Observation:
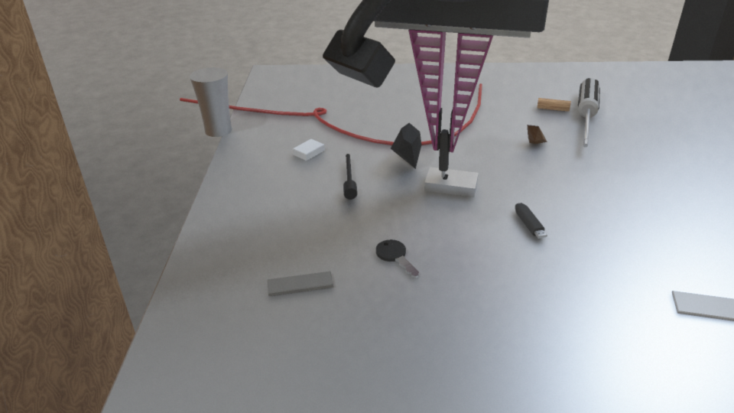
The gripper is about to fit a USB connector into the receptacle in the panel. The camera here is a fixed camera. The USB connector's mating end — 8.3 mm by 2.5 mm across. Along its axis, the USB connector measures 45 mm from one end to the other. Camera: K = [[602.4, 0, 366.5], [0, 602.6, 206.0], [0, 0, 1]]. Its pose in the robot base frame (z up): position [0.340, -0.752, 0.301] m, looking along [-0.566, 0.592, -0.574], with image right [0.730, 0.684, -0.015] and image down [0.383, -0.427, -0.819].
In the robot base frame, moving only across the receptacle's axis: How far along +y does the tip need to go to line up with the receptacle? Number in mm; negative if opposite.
-0.7
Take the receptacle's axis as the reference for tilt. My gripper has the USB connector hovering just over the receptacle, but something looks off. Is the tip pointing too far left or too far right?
Too far right.
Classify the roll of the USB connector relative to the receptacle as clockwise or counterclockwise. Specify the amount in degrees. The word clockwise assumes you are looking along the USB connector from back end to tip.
Unclear from this view: probably between 26.0° clockwise and 22.0° counterclockwise. I'd look again from closer, or from another side.
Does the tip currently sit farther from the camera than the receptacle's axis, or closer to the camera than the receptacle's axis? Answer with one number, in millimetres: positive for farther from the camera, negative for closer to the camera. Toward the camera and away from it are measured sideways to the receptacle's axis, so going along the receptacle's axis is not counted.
2.2
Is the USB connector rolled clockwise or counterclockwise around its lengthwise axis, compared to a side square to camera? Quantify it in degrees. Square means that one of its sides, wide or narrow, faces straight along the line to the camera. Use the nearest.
Can't tell exactly from this view: somewhere between 30.0° clockwise and 18.0° counterclockwise. A closer look or another angle would help.
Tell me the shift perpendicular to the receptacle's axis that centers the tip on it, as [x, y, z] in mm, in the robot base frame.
[2.8, -0.7, 0.0]
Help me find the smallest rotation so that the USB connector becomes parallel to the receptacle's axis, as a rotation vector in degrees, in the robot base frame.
[-1, 2, 0]
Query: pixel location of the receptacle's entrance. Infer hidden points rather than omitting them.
(445, 176)
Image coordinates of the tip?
(443, 175)
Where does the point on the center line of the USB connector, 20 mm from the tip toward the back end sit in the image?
(444, 156)
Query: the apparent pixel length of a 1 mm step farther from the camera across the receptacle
0.6
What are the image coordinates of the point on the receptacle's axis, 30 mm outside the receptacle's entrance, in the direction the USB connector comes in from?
(447, 147)
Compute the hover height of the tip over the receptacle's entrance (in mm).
0.2
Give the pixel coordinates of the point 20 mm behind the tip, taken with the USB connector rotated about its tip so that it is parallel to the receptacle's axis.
(444, 156)
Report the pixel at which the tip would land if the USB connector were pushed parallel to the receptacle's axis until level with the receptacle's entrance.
(443, 175)
